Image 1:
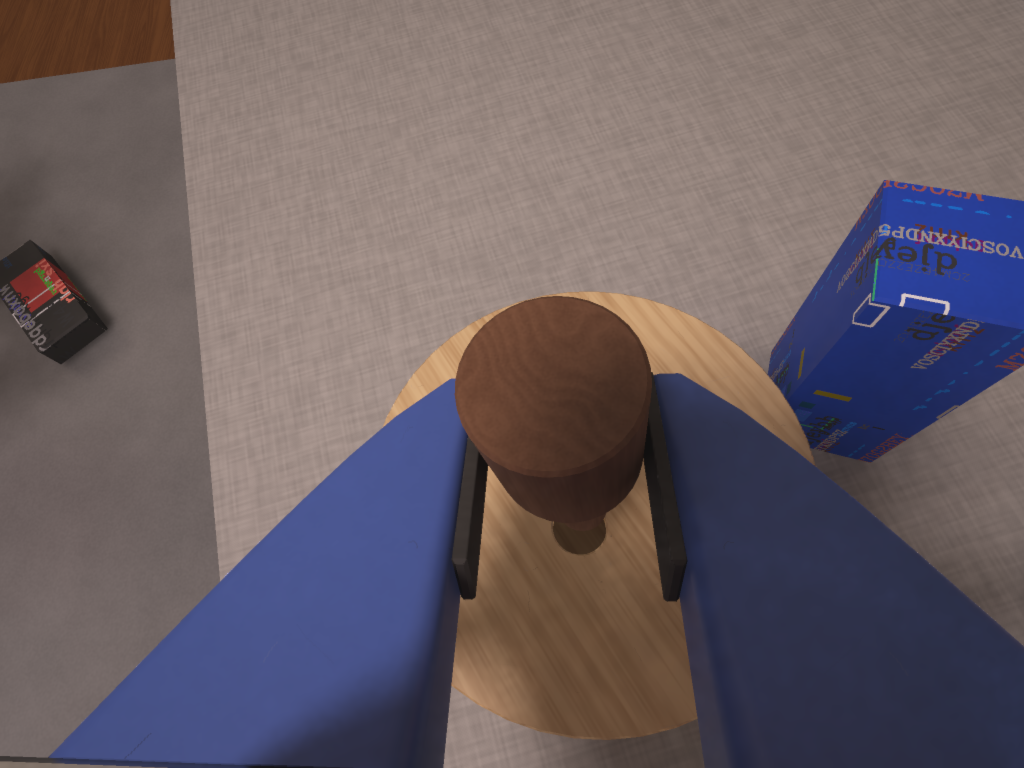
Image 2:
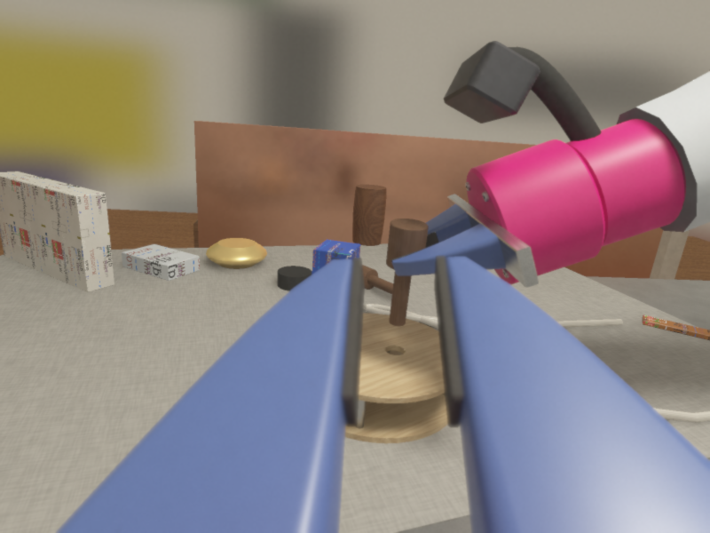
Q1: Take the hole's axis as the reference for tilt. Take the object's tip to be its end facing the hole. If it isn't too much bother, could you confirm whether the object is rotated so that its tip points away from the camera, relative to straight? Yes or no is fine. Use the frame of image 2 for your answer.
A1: Yes
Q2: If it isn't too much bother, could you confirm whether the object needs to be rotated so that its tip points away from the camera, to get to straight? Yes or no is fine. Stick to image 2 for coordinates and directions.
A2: No
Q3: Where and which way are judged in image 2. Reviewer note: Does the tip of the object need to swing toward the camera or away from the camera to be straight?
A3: The tip needs to swing 4° toward the camera.
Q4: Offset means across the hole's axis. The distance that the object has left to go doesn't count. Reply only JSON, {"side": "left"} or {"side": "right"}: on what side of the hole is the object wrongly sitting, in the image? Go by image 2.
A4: {"side": "left"}
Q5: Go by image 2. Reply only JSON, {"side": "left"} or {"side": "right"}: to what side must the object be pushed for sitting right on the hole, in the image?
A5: {"side": "right"}
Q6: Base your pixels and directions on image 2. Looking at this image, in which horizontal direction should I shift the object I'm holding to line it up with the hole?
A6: To the right.
